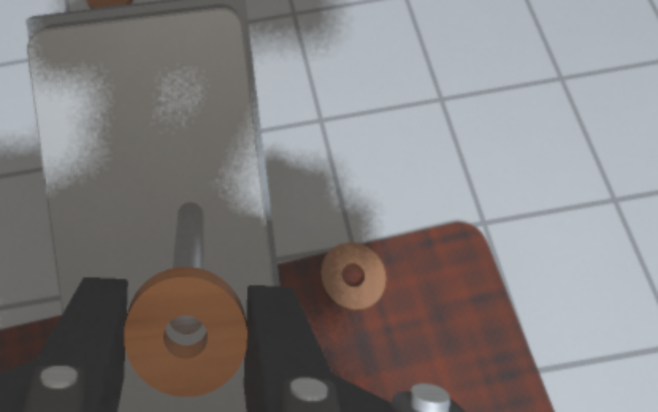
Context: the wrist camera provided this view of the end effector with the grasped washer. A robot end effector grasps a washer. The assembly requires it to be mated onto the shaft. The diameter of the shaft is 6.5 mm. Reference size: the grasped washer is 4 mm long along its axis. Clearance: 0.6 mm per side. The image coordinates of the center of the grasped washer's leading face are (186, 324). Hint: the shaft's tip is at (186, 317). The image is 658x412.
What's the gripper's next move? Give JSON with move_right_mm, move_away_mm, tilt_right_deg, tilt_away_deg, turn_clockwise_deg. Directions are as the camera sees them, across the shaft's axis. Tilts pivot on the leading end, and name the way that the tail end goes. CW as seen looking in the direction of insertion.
{"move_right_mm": 0.0, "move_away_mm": -0.3, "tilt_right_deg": 0, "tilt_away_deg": 0, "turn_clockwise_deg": 0}
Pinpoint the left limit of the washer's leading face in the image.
(126, 321)
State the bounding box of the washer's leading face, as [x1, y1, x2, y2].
[126, 266, 245, 382]
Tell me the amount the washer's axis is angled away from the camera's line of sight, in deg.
27.7 degrees
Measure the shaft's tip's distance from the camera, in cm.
15.1 cm
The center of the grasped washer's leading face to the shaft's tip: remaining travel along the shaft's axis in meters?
0.0021 m
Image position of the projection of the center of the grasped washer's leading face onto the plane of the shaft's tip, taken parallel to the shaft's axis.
(186, 318)
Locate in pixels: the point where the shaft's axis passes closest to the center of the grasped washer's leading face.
(186, 322)
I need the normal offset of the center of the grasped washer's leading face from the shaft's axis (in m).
0.0003 m
